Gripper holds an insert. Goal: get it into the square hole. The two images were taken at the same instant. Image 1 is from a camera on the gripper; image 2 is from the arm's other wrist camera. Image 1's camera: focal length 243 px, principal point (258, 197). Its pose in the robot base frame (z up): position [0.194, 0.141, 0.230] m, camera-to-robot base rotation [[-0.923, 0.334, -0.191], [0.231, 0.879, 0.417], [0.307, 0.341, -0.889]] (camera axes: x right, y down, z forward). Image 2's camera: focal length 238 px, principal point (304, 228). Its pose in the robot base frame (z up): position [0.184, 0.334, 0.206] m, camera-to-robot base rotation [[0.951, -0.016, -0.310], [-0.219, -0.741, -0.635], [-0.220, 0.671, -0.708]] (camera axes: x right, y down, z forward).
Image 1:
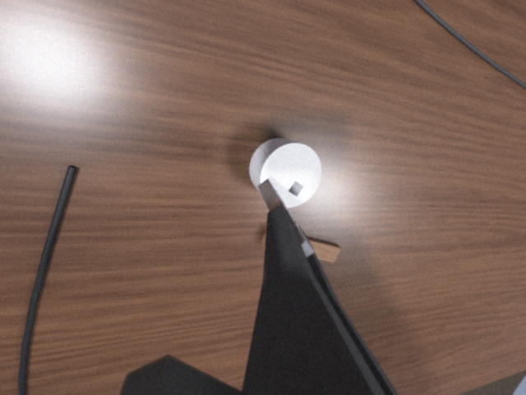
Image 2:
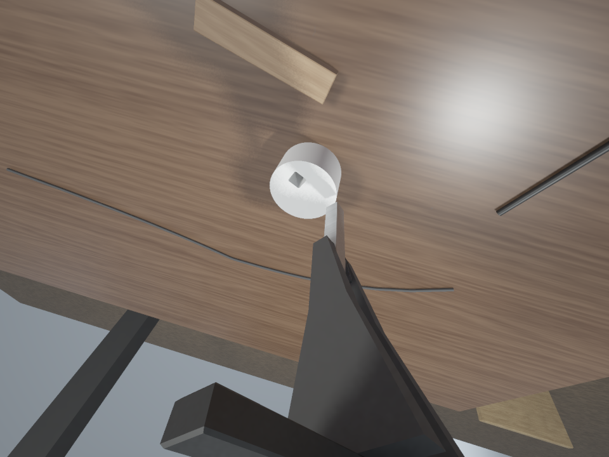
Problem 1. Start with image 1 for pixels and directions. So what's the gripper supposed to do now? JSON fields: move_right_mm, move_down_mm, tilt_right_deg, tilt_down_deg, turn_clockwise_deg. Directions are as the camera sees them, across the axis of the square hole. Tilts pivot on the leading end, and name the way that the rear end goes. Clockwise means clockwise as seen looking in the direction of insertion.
{"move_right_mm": 36.0, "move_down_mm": 11.5, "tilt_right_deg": 6, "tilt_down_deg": -7, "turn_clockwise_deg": -17}
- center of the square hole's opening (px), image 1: (296, 188)
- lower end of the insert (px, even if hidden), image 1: (266, 186)
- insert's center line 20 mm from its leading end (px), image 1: (272, 197)
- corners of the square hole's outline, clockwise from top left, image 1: (295, 180), (304, 186), (297, 197), (287, 191)
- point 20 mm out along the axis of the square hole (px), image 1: (306, 196)
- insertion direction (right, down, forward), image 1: [-0.31, -0.34, 0.89]
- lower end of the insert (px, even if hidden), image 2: (334, 209)
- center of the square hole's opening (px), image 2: (297, 180)
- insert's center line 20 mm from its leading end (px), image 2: (334, 222)
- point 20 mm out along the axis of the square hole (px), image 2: (291, 193)
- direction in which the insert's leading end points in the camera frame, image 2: [0.11, -0.59, 0.80]
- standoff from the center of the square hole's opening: 17 mm
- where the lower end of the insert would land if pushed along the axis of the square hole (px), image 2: (337, 197)
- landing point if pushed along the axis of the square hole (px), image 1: (259, 180)
